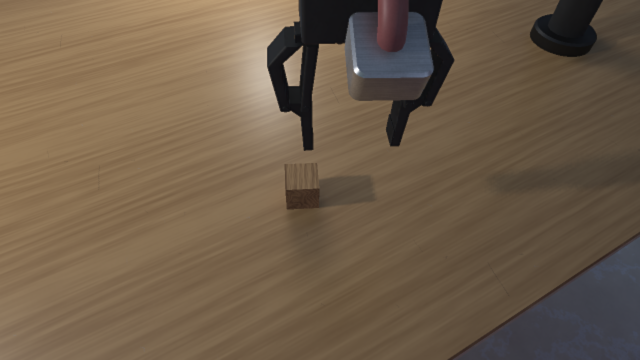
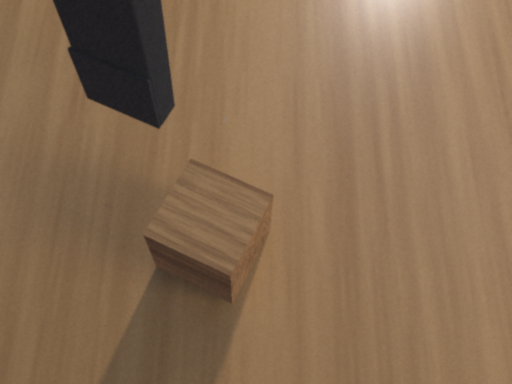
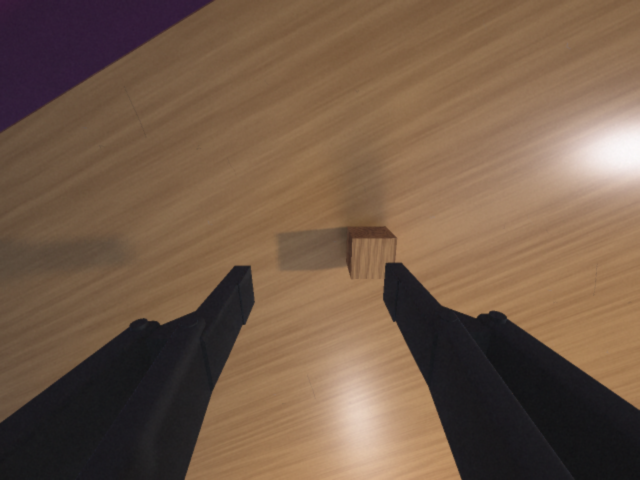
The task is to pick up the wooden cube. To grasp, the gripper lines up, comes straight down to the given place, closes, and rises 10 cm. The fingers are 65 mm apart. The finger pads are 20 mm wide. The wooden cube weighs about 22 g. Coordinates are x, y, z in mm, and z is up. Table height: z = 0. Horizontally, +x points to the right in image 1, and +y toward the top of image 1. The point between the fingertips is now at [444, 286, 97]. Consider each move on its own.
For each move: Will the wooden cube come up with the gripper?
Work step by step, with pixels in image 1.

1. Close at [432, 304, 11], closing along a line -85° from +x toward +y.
Open fingertips: [328, 162] and [335, 210]
Their height above the table: 11 mm
Way in: clear.
Between the pads: nothing. They close 5 mm to the side of it.
Answer: No.

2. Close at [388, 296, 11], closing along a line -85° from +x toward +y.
Open fingertips: [288, 166] and [290, 216]
Their height above the table: 11 mm
Way in: clear.
The fingers overlap it by 22 mm from their tips.
Width at the pads: 32 mm
Once gripped, the pads press on it head-on.
Weight: about 22 g
Center of mass: [301, 186], 13 mm horizontally from the middle of where it's gripped
The pads can hold that.
Answer: Yes.

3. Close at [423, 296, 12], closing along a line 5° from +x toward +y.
Open fingertips: [291, 191] and [354, 188]
Their height above the table: 12 mm
Way in: a finger hits the wooden cube at [291, 187].
Answer: No.
